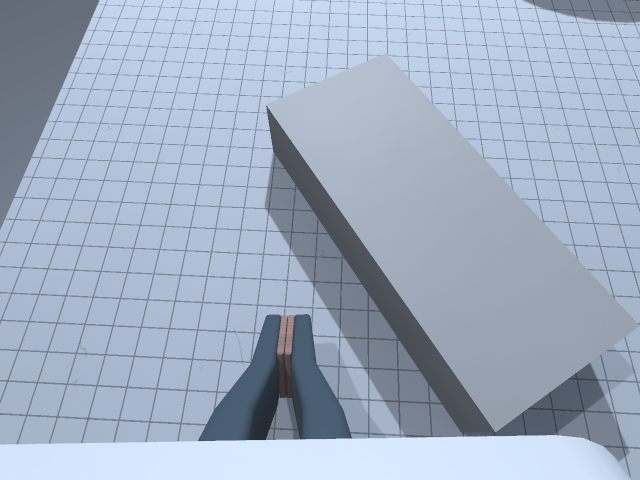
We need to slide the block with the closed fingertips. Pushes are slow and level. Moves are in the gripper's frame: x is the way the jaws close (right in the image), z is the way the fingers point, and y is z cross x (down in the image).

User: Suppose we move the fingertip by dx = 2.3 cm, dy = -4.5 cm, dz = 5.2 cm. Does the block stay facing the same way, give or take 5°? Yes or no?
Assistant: No

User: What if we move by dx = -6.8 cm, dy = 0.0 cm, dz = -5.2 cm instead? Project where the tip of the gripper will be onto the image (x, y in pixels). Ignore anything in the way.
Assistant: (1, 470)

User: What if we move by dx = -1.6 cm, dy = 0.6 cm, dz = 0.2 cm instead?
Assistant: (248, 346)

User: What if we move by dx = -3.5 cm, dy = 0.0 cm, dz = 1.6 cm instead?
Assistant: (202, 312)

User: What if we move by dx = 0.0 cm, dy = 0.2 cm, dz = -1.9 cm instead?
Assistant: (285, 376)
